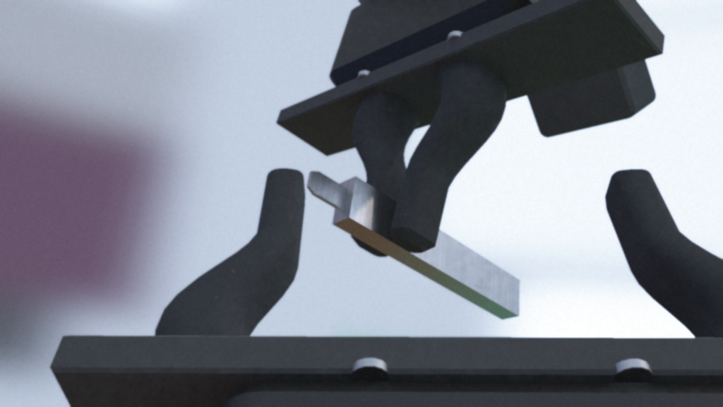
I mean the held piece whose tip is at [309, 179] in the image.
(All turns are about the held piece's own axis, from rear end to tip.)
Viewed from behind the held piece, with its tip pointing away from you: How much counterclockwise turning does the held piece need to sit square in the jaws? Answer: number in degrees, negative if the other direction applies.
10
